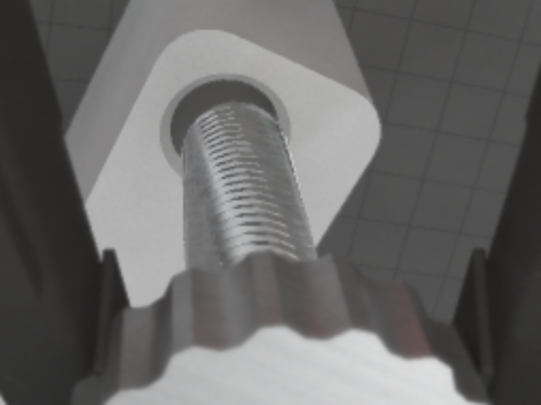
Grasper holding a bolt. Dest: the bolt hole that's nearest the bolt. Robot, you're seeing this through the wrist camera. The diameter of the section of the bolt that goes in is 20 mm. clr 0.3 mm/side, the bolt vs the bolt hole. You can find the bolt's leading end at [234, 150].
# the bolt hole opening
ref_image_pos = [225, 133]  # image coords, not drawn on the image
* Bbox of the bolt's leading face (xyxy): [186, 104, 283, 194]
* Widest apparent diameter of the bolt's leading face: 97 px
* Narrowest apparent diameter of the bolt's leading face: 90 px
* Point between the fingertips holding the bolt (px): [293, 403]
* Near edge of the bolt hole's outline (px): [220, 83]
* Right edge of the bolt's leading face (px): [283, 145]
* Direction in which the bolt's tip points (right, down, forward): [-0.10, -0.59, 0.80]
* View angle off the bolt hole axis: 25°
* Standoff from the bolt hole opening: 2.2 mm
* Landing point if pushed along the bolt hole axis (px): [234, 145]
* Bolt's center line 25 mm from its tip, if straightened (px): [241, 214]
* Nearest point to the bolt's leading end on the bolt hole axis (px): [225, 138]

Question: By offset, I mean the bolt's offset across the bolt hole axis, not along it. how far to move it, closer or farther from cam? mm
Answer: closer, 2.6 mm

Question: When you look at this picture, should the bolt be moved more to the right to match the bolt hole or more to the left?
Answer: left

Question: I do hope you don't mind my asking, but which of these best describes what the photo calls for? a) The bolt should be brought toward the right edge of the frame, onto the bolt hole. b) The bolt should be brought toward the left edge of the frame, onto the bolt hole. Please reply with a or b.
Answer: b

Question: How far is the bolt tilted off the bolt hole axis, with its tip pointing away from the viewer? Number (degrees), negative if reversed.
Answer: 5

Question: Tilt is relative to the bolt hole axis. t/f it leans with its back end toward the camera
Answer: true

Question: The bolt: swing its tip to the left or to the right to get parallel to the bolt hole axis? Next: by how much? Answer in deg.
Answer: Right, 1°
